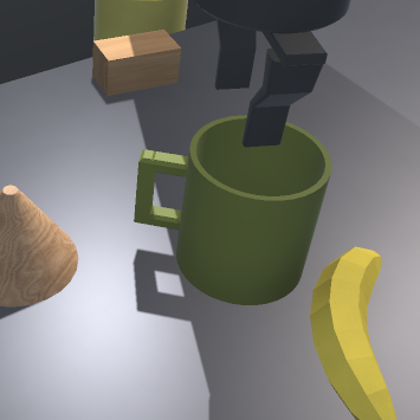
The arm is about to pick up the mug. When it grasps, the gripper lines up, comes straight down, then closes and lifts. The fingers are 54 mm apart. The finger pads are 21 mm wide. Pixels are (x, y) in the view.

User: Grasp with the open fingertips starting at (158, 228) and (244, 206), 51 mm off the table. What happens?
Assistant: It's held firmly, and lifts cleanly.
